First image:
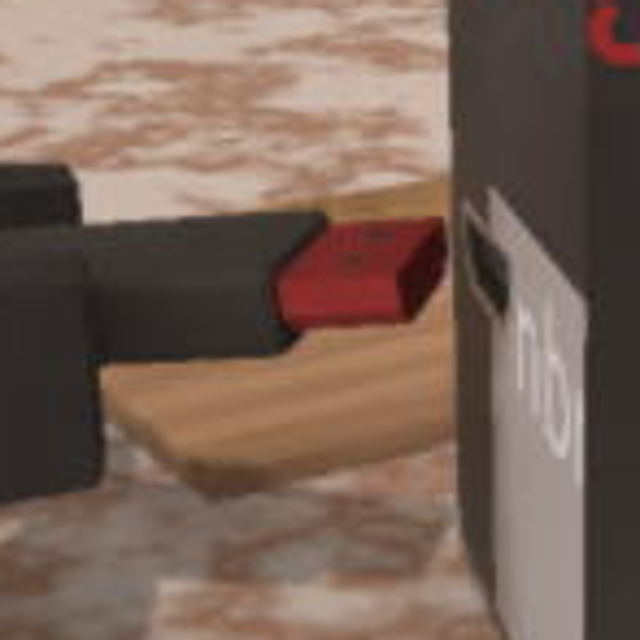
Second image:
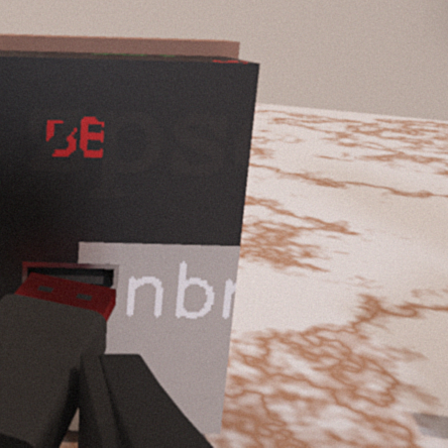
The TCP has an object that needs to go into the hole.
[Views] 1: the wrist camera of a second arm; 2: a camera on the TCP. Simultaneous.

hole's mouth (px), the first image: [487, 269]
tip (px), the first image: [426, 272]
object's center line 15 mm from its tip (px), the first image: [230, 284]
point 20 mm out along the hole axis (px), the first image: [209, 290]
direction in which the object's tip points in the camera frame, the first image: [0.99, -0.04, -0.16]
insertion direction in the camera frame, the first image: [0.96, -0.10, 0.27]
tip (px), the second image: [73, 292]
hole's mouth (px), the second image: [70, 281]
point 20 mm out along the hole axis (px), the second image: [85, 341]
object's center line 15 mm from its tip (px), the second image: [39, 344]
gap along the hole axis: 4.5 mm
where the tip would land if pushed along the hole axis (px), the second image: [70, 280]
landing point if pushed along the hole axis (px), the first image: [487, 268]
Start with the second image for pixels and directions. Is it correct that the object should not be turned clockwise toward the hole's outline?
No
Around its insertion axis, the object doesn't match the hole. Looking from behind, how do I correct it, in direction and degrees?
Clockwise by 1.6°
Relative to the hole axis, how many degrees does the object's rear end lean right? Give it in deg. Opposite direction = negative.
-25.0
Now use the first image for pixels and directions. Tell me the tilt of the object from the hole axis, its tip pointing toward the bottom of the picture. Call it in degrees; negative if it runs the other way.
+1.0
